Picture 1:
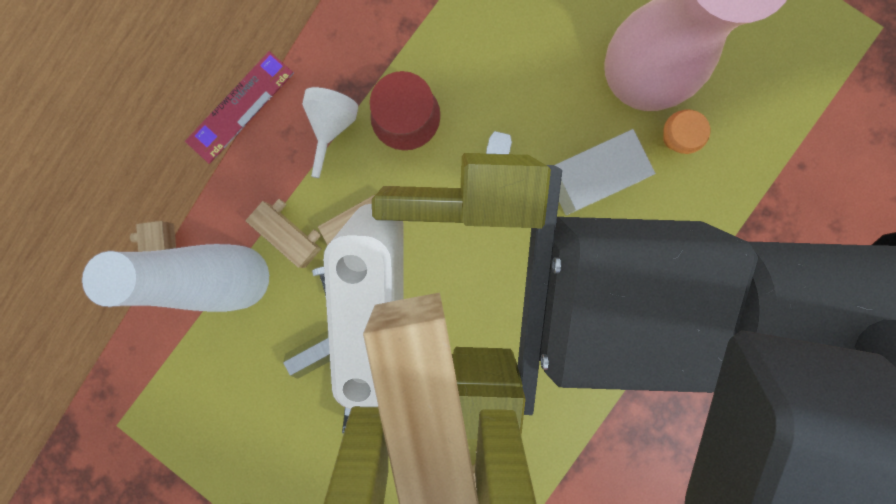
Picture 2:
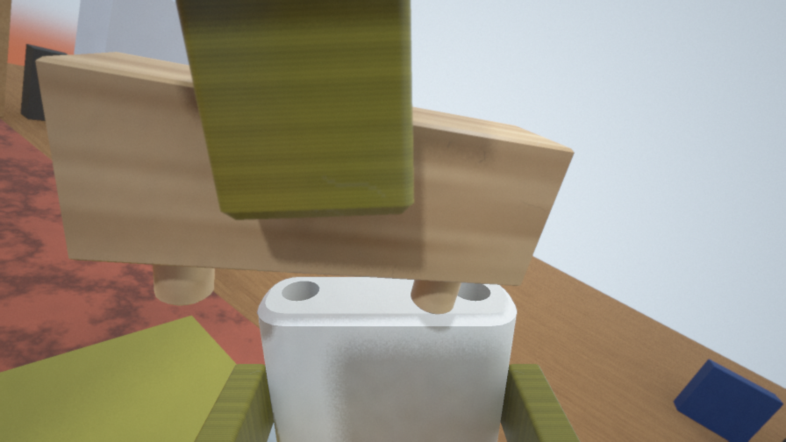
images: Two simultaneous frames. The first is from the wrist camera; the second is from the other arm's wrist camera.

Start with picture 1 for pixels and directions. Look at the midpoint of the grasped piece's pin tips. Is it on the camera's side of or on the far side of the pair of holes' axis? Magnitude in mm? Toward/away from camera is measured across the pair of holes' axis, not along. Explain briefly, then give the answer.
Picture 1: leading end at [428, 394], pair of holes at [354, 333]
Picture 2: leading end at [318, 297], pair of holes at [386, 290]
Let g be the gap along the axis, d the offset away from picture 1's camera, and s the offset to the right in picture 1
s ≈ 23.5 mm
In picture 1 it looks 8.6 mm out along the axis: 0.53 g + 0.84 d - 0.15 s = 8.6
In picture 2 it looks -1.1 mm out along the axis: 0.85 g + 0.1 d - 0.52 s = -1.1
Solving: g = 12.3 mm, d = 6.7 mm
Answer: 6.7 mm to the far side

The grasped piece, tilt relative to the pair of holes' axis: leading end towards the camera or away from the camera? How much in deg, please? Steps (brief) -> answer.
Leading end at [428, 394]
30 mm back along its center line: [431, 466]
If it were straight, that would be at [424, 491]
The difference has a component of 23.6 px towards the camera
At about 3.95 px/mm, that's 23.6 / 3.95 = 6.0 mm
Its rear end leans asin(6.0 / 30) = 12° that way, so its leading end points away from the camera
Answer: 12 degrees away

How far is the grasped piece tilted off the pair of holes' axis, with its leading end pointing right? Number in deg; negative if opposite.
-1

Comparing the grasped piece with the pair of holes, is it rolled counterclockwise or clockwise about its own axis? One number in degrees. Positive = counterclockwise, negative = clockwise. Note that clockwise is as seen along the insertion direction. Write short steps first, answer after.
Across its leading end, its midline runs from [415, 397] to [442, 391]
Matched to the pair of holes, that would run from [414, 394] to [442, 394]
So it's rolled about 11° counterclockwise
Answer: 11

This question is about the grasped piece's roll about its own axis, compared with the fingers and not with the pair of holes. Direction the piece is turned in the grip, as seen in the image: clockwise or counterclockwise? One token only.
counterclockwise

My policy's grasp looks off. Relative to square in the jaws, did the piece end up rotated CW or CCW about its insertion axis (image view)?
CCW

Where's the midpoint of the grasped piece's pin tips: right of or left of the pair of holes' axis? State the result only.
Right

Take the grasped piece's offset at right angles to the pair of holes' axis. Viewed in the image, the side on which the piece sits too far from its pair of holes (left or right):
Right
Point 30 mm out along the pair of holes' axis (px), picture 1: [327, 402]
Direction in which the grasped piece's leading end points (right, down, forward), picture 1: [-0.05, -0.13, 0.99]
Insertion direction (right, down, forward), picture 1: [0.00, -0.32, 0.95]
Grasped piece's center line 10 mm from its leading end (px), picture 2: [326, 243]
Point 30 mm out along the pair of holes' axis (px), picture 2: [386, 160]
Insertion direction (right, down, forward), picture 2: [0.00, 0.93, 0.36]
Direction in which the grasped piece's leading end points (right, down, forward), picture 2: [-0.19, 0.90, 0.39]
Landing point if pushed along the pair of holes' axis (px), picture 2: [323, 358]
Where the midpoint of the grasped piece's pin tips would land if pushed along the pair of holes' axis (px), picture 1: [429, 367]
